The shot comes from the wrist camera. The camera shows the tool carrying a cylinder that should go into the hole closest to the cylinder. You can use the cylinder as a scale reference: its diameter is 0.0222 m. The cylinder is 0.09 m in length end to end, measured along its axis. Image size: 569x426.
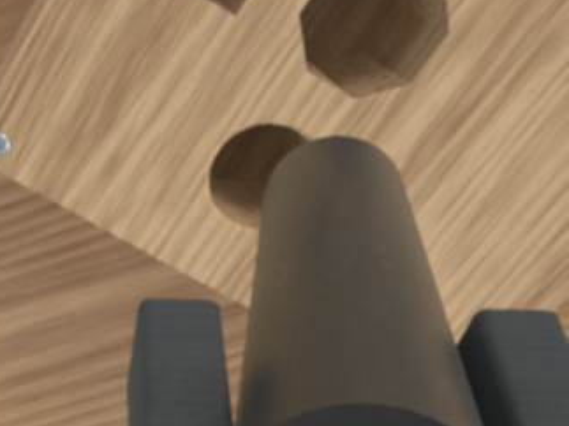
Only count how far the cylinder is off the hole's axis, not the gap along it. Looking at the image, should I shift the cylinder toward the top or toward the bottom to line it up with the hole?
Shift it toward the bottom of the image.
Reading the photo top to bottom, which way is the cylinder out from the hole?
Toward the top
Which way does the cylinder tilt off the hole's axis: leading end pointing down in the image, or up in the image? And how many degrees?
Down, 1°
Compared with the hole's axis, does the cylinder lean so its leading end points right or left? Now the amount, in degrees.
Right, 13°
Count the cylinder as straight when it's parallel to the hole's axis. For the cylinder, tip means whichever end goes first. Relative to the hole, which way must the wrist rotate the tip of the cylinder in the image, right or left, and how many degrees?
Left, 13 degrees
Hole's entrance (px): (264, 178)
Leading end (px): (332, 202)
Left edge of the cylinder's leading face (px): (263, 196)
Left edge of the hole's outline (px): (209, 177)
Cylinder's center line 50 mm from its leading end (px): (343, 325)
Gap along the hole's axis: 40.8 mm
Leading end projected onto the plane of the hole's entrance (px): (281, 136)
